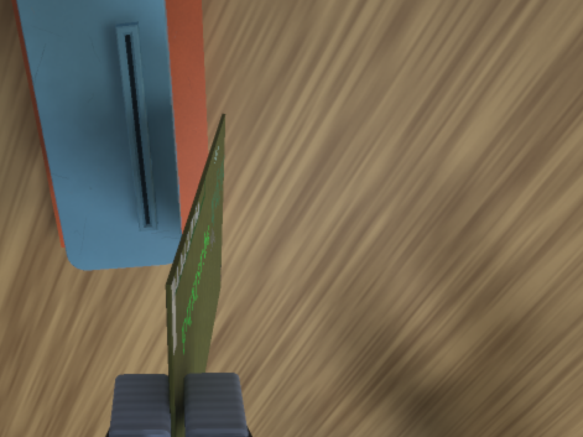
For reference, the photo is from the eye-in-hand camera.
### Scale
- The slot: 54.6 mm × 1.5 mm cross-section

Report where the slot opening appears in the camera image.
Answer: [138, 138]
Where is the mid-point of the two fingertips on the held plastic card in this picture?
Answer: [177, 394]
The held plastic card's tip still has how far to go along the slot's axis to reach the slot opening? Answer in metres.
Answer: 0.009 m
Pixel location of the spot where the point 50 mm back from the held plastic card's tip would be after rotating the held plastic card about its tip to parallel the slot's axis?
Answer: [239, 302]
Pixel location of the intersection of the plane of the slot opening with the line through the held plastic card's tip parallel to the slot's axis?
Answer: [219, 196]
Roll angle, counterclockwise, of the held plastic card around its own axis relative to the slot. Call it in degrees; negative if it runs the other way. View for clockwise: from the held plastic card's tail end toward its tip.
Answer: -3.2
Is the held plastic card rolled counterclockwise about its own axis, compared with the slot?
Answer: No
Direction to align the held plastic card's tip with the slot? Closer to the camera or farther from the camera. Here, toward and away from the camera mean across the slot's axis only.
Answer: Closer
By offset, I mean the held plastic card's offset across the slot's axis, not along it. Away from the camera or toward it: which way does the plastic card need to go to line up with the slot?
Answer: toward
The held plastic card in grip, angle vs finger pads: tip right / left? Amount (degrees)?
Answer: Right, 9.9 degrees
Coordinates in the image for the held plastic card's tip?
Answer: [221, 208]
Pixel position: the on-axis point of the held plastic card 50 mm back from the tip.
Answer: [199, 303]
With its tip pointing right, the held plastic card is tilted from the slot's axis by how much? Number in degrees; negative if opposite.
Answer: 9.9
